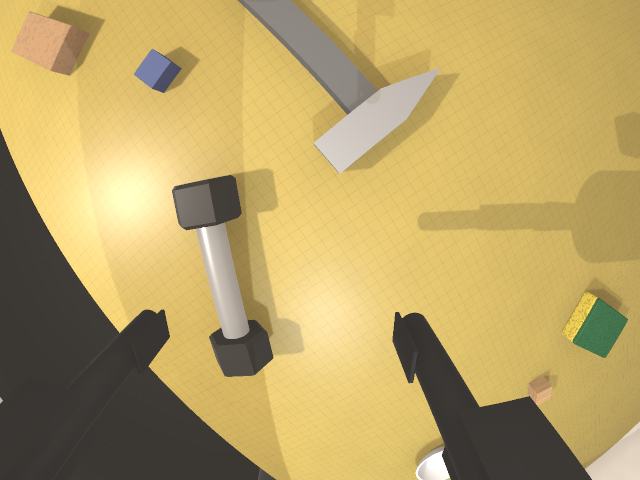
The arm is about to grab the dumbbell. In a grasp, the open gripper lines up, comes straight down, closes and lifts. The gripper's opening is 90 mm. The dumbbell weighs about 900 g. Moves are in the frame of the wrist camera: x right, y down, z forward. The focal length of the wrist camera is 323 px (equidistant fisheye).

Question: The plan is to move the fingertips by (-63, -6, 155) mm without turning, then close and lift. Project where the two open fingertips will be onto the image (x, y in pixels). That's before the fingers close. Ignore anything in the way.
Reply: (181, 270) and (279, 271)

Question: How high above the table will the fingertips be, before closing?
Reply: 10 mm

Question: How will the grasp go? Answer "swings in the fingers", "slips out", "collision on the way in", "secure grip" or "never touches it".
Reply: secure grip
